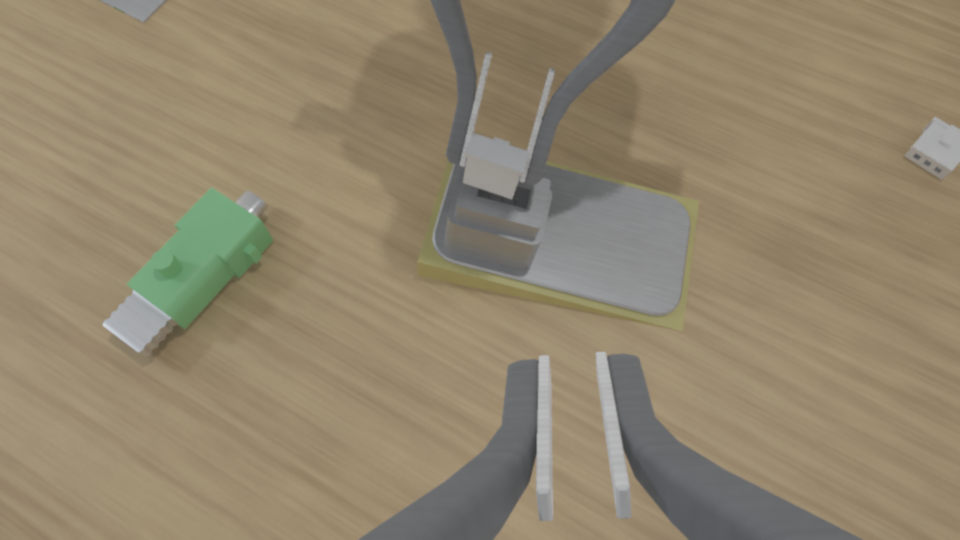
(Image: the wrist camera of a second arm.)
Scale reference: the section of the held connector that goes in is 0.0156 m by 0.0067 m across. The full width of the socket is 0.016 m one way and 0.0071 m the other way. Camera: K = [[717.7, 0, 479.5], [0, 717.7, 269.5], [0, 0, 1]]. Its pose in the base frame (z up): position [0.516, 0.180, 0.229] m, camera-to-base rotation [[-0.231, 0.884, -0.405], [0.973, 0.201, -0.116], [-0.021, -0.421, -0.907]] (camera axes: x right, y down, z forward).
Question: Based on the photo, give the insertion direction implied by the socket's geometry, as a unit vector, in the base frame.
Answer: [0.00, -0.13, -0.99]
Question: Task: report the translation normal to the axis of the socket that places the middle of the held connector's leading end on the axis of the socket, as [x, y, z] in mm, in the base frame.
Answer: [-0.1, 4.8, -0.6]
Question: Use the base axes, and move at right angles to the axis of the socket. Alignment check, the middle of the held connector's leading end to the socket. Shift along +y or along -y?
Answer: +y
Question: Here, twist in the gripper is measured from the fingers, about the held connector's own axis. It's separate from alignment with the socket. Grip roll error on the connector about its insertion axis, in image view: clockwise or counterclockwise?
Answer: clockwise
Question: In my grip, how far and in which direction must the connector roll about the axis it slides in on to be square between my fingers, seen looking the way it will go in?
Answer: 4° counterclockwise
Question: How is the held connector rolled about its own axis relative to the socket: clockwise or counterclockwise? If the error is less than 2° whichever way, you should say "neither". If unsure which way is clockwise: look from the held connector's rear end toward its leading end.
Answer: Clockwise
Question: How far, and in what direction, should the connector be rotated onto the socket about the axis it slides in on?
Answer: 4 degrees counterclockwise
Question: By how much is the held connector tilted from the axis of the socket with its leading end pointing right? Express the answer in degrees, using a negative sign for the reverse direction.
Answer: 0
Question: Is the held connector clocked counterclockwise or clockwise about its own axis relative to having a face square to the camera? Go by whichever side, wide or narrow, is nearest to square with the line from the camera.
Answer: Clockwise
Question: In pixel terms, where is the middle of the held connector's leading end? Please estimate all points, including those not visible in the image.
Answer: (490, 182)
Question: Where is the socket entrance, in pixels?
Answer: (504, 193)
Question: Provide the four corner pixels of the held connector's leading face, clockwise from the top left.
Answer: (469, 165), (518, 181), (511, 199), (462, 183)
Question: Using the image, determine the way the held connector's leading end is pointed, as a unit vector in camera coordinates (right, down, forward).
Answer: [-0.10, 0.38, 0.92]
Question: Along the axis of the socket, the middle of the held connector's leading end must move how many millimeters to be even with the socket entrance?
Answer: 4 mm
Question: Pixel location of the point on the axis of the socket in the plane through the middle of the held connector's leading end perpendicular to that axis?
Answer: (506, 186)
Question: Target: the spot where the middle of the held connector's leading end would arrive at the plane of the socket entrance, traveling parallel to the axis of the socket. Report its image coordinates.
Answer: (489, 189)
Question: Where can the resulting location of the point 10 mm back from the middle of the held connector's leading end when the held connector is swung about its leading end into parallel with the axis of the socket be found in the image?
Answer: (494, 165)
